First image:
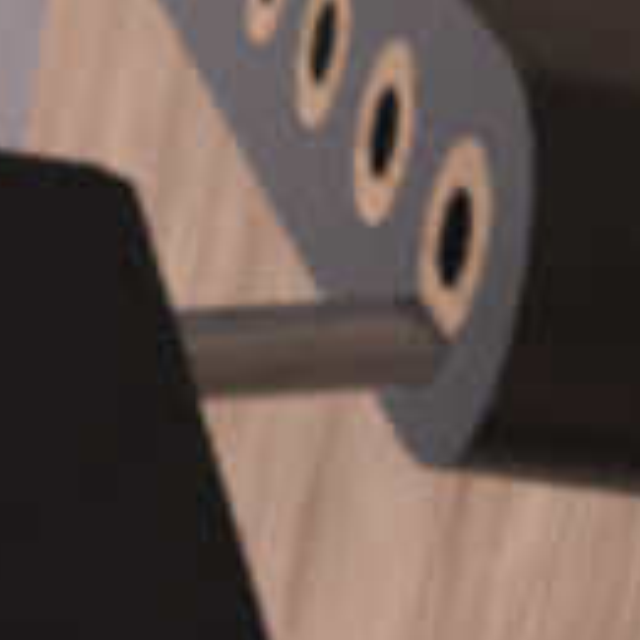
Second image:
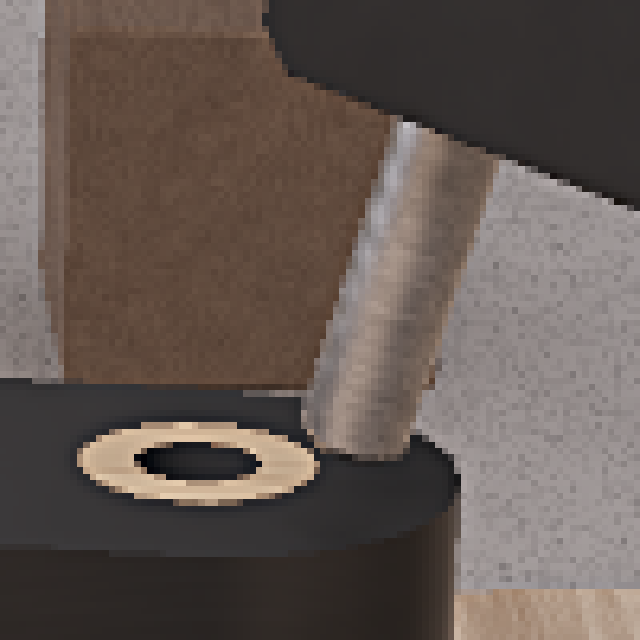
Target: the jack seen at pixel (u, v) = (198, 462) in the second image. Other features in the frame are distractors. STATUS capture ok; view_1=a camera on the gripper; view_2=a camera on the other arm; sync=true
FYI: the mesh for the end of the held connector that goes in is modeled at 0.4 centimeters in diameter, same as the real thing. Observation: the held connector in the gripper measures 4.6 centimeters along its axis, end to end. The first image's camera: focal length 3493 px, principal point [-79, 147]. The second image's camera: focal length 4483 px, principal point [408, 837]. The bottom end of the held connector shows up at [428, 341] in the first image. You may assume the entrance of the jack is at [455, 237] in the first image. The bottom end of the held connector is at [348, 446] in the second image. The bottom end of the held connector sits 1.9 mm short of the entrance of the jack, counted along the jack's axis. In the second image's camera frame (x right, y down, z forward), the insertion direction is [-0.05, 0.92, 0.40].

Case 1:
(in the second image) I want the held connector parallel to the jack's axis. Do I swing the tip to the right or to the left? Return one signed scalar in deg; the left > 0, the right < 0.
-14
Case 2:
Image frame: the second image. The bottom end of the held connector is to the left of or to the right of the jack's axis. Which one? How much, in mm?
Right, 5.5 mm
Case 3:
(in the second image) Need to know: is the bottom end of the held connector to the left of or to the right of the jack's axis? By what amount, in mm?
Right, 5.5 mm
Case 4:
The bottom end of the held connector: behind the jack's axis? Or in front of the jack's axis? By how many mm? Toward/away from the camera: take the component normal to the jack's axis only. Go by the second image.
In front, 3.2 mm
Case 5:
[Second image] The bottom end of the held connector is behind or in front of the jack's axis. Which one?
In front
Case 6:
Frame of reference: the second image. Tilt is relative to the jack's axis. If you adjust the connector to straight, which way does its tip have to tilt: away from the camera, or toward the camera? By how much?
Toward the camera, 6 degrees
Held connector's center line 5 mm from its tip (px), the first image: [324, 347]
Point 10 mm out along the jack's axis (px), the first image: [237, 205]
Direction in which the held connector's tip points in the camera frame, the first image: [0.93, -0.03, 0.35]
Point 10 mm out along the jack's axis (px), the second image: [206, 200]
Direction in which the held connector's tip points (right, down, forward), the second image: [-0.29, 0.83, 0.47]
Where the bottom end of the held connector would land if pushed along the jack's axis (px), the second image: [346, 496]
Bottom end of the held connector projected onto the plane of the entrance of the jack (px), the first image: [472, 347]
